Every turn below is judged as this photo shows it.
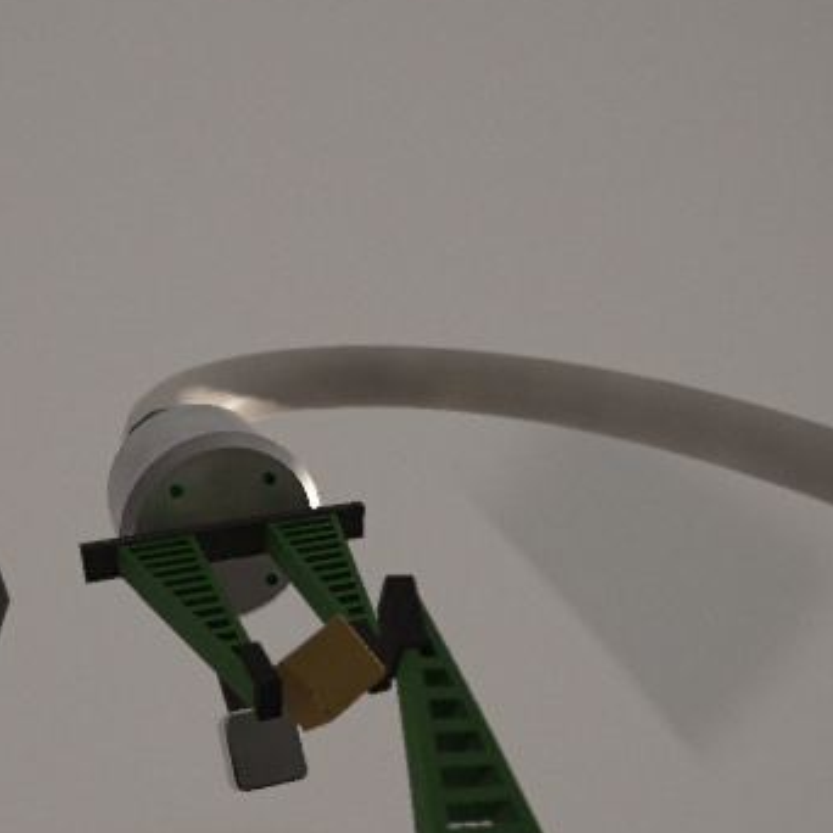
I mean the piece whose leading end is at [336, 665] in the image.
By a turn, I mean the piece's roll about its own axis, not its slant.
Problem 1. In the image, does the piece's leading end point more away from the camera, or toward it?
toward
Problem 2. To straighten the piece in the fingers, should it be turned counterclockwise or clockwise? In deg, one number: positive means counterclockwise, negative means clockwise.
-25
